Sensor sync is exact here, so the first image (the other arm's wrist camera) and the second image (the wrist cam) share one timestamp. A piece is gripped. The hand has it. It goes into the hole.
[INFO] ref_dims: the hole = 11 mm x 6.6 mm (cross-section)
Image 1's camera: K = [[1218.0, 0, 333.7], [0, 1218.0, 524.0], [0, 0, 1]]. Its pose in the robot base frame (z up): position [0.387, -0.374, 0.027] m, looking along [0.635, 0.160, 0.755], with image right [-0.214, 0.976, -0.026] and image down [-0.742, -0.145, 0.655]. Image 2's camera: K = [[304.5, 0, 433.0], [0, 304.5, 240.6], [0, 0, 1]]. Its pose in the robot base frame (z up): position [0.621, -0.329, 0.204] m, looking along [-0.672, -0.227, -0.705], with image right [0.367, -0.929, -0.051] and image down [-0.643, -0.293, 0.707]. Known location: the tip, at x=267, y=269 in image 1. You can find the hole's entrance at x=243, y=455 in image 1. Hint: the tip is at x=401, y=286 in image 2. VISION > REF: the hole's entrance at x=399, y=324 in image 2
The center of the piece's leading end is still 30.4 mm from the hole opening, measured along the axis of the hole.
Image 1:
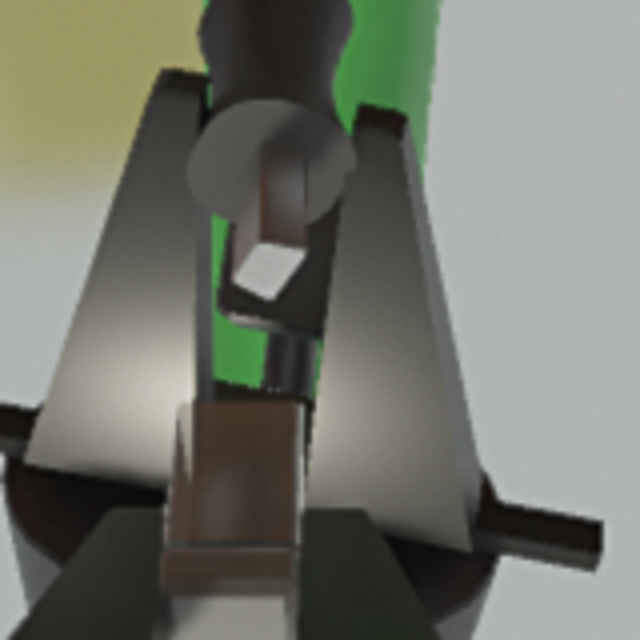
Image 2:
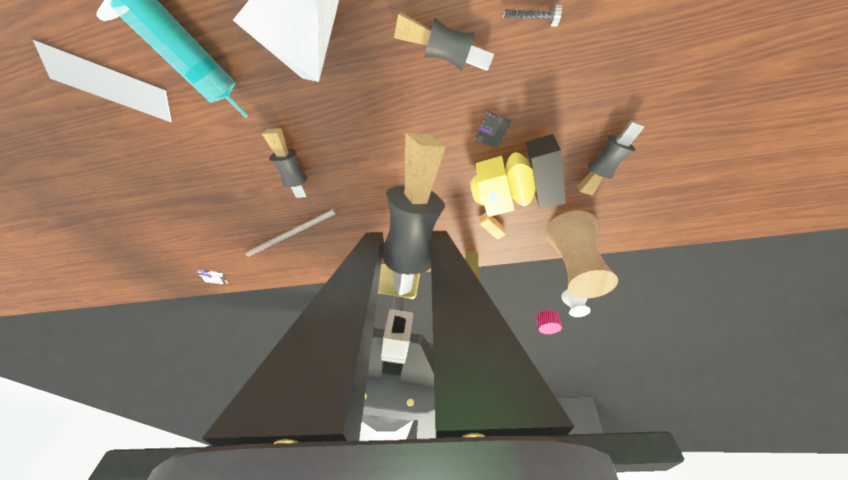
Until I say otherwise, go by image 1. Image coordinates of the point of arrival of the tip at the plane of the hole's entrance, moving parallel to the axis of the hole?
x=258, y=453
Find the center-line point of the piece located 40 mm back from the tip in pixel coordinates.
x=274, y=50
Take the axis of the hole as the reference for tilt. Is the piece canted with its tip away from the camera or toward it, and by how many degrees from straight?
Tip away from the camera, 8°
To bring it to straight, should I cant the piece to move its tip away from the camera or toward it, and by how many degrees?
Tip toward the camera, 8°
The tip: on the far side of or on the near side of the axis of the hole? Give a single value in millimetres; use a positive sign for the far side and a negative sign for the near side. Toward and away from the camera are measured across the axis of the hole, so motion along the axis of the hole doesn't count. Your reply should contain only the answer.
0
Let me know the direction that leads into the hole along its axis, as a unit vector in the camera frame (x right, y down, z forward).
[0.00, 0.80, -0.61]
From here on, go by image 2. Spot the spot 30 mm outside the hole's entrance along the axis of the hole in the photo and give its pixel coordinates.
x=405, y=288
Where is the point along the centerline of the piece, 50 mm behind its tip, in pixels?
x=417, y=184
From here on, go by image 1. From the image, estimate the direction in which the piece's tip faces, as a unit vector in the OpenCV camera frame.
[0.00, 0.88, -0.48]
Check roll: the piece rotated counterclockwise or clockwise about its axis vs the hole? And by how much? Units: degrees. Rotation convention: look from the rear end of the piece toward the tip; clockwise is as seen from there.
Counterclockwise, 28°
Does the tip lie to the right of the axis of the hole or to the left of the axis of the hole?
Right
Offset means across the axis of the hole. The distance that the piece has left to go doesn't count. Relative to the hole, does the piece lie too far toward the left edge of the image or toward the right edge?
It lies too far toward the right edge.
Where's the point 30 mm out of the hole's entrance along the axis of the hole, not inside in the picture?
x=254, y=273
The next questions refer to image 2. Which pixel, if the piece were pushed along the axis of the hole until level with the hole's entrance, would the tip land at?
x=396, y=323
